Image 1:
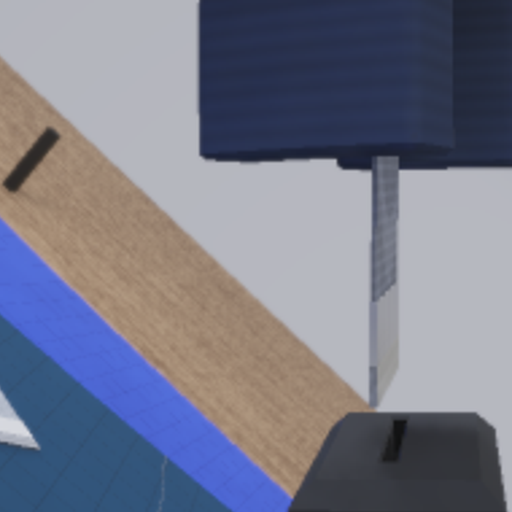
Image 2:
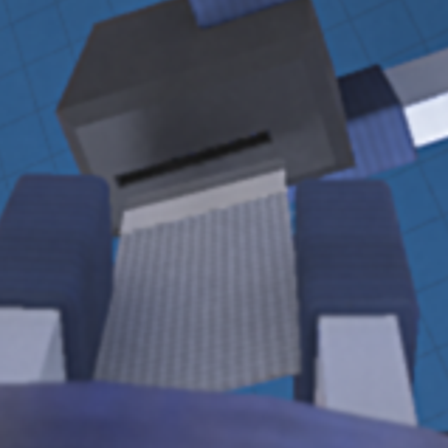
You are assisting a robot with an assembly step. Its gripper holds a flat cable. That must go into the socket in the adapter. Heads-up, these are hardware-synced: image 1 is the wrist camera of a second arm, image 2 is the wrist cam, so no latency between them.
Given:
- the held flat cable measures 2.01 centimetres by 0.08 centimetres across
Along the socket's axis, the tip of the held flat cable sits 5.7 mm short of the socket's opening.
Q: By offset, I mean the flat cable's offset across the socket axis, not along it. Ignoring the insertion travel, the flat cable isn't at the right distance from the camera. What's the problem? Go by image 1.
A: It's too close to the camera.
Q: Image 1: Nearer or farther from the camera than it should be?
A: nearer
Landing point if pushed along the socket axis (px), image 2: (206, 163)
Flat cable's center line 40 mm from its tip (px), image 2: (198, 352)
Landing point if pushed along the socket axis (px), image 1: (385, 440)
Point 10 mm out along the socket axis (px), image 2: (189, 193)
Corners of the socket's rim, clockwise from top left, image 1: (393, 417), (406, 417), (396, 460), (381, 460)
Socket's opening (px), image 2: (192, 160)
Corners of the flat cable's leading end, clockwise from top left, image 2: (127, 198), (281, 157), (282, 163), (129, 203)
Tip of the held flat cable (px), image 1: (385, 386)
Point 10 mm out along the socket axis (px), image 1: (394, 343)
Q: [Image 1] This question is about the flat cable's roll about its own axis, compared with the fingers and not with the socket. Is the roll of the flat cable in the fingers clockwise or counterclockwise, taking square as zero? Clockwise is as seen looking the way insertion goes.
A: Counterclockwise
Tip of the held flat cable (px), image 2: (204, 181)
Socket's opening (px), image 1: (395, 437)
